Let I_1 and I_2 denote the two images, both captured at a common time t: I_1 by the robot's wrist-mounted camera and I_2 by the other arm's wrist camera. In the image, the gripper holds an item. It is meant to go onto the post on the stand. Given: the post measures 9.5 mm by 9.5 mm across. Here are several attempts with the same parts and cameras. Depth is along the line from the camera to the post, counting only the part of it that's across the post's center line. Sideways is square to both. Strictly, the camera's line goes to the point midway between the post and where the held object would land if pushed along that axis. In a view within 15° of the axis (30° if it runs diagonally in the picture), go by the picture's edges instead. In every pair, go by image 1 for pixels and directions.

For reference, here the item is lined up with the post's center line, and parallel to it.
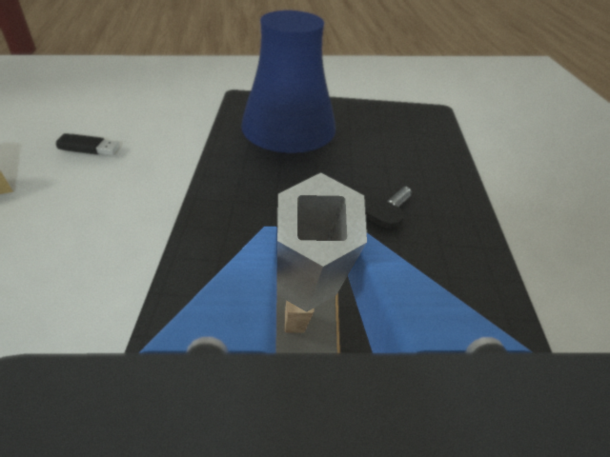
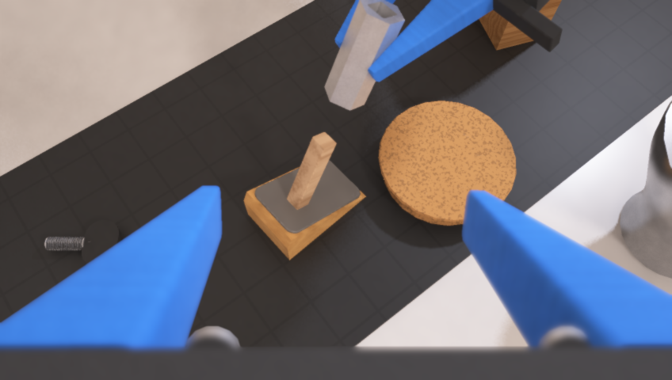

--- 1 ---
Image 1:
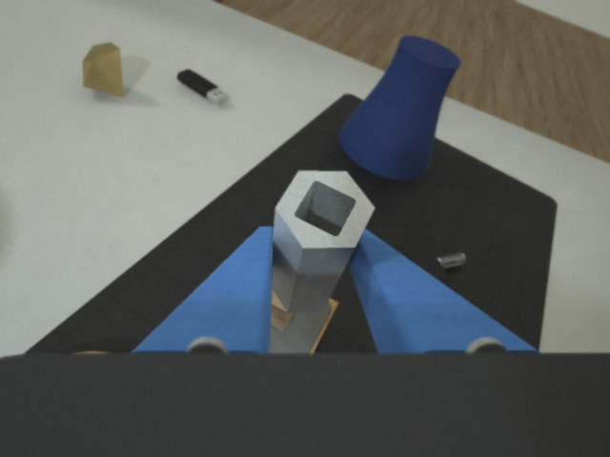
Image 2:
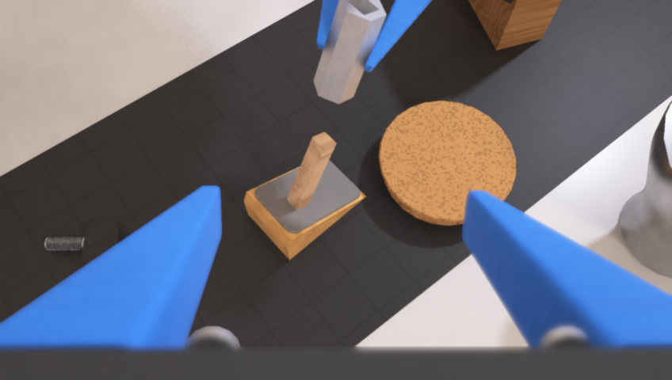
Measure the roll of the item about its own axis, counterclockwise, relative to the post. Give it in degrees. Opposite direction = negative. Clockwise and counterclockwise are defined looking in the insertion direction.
1

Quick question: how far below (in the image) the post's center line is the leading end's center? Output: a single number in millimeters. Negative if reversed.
3.2

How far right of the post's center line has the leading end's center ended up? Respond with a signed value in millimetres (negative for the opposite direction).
6.2

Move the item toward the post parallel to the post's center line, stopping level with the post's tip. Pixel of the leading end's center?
[298, 303]

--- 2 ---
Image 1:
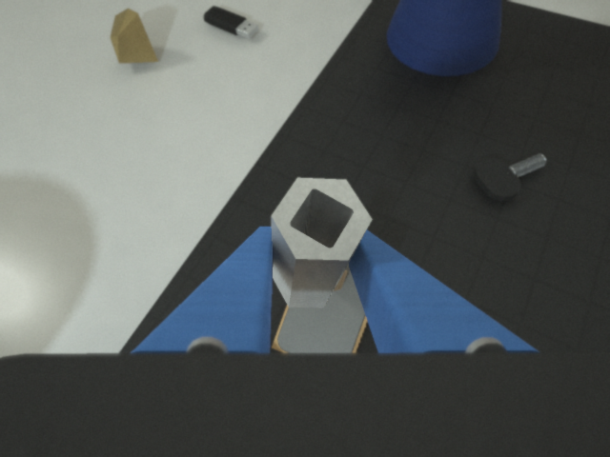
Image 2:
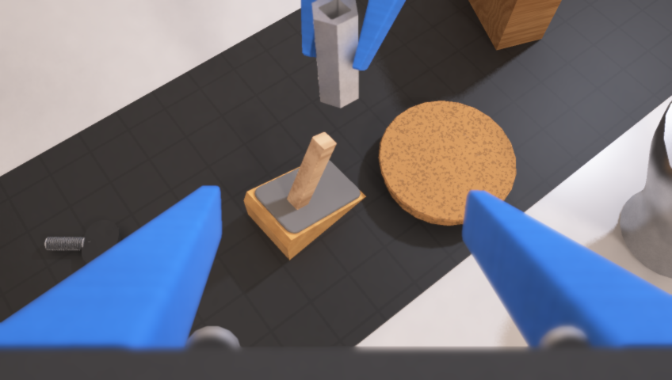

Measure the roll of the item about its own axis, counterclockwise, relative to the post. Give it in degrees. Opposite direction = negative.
-9

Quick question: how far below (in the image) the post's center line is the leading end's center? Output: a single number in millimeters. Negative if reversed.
-0.4

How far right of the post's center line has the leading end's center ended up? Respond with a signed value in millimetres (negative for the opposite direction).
3.1

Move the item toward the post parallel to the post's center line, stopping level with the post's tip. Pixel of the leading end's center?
[323, 277]

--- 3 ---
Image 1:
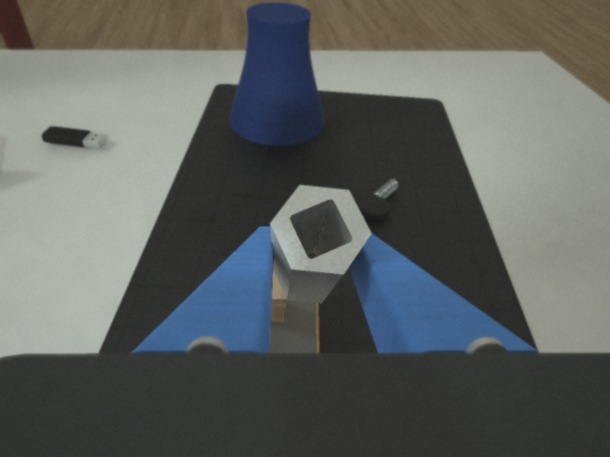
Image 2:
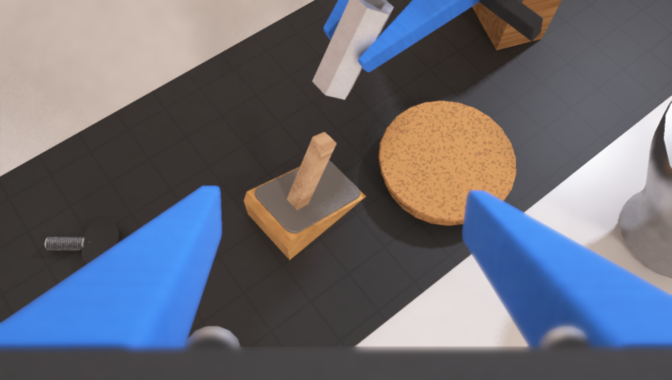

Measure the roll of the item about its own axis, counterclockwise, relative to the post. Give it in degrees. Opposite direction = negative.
25

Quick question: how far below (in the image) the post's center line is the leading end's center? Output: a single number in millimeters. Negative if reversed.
2.5

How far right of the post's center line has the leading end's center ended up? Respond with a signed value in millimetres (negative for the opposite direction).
10.1

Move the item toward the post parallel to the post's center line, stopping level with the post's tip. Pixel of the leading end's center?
[301, 293]

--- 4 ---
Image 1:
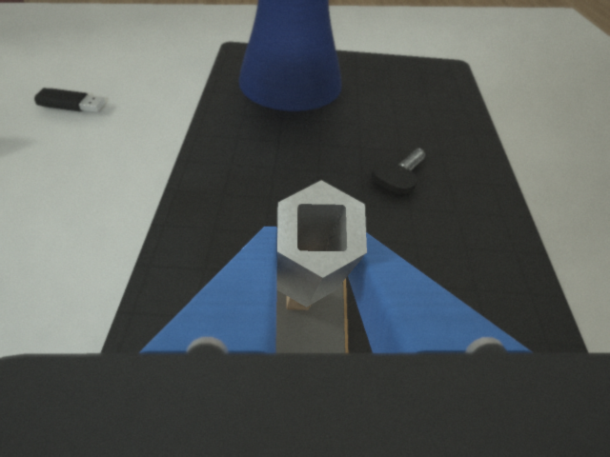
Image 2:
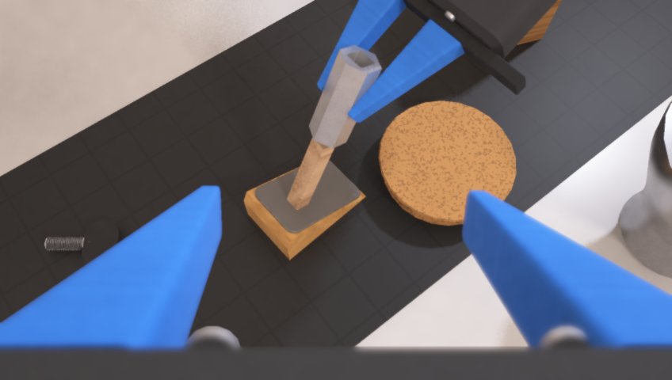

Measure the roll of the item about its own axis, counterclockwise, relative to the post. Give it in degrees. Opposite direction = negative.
0

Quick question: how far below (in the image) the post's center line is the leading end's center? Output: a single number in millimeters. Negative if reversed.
0.0

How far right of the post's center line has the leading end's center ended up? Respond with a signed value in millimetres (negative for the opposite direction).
-0.1

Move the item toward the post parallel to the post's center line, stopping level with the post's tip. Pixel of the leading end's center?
[305, 276]

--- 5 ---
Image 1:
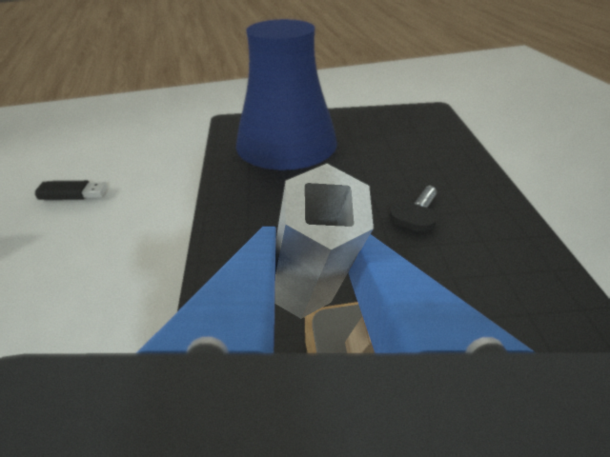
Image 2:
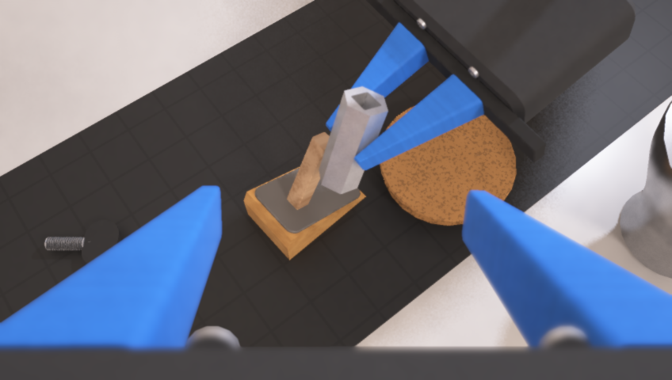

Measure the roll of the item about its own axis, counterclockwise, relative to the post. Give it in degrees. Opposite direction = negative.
-9

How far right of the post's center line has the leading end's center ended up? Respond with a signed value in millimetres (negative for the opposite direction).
-26.9

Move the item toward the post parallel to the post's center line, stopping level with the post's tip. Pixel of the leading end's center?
[300, 286]
